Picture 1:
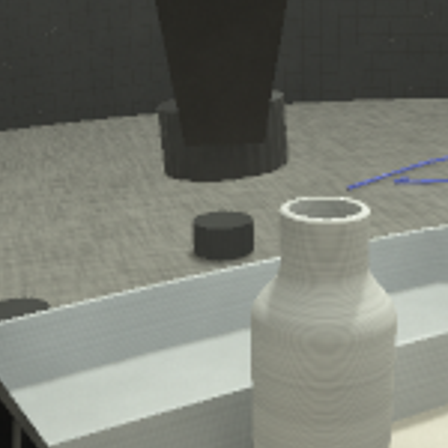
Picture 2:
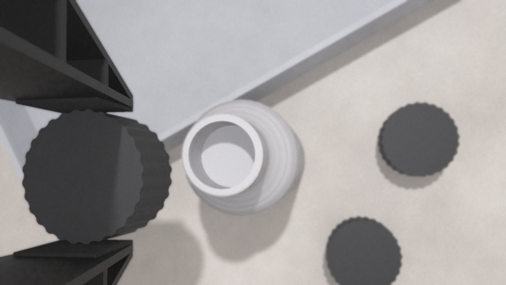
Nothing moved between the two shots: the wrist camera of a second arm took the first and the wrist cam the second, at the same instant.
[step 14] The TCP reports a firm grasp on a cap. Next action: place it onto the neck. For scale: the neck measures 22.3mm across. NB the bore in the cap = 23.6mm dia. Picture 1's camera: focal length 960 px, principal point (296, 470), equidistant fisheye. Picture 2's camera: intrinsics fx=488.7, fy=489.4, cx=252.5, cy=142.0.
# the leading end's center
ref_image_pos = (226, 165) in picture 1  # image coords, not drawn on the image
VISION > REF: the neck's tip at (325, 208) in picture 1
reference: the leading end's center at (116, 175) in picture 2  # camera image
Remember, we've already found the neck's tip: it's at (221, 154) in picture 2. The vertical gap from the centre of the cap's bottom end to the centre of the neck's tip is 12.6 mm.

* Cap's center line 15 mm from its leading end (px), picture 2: (83, 176)
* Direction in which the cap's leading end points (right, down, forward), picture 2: [0.21, 0.06, 0.97]
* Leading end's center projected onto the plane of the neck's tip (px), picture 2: (136, 174)
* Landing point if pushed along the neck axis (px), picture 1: (228, 216)
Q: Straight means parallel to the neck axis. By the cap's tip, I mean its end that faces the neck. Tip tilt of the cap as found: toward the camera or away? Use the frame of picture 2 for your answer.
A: As found, the tip is tilted 4° toward the camera.
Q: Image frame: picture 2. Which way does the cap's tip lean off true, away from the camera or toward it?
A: Toward
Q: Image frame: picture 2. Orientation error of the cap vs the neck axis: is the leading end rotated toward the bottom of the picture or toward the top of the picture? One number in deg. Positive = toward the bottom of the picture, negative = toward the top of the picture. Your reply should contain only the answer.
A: 0
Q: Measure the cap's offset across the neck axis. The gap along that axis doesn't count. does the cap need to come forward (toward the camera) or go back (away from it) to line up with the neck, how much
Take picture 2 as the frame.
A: forward, 23.6 mm
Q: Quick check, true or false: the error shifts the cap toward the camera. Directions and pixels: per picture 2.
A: False
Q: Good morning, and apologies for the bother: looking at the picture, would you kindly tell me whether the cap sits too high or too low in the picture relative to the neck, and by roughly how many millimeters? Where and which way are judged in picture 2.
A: Too low, by 6.0 mm
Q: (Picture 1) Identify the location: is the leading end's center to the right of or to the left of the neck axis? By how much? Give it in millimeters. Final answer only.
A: Left, 23.5 mm
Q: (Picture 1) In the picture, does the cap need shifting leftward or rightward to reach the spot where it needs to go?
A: It needs shifting rightward.
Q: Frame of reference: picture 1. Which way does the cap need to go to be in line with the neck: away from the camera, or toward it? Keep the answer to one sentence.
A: It needs to go away from the camera.
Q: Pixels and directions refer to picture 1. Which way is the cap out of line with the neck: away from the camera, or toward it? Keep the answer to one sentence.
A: It is out of line toward the camera.
